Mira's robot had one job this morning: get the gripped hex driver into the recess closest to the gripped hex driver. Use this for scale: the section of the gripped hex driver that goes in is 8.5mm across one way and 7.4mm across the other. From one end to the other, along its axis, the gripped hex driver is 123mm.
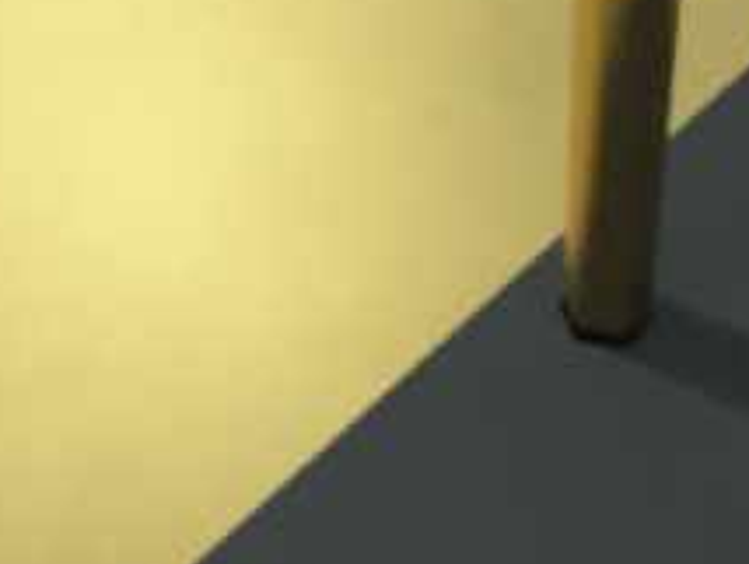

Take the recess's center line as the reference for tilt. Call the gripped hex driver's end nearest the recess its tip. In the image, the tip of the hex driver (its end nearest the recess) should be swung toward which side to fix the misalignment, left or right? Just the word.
left
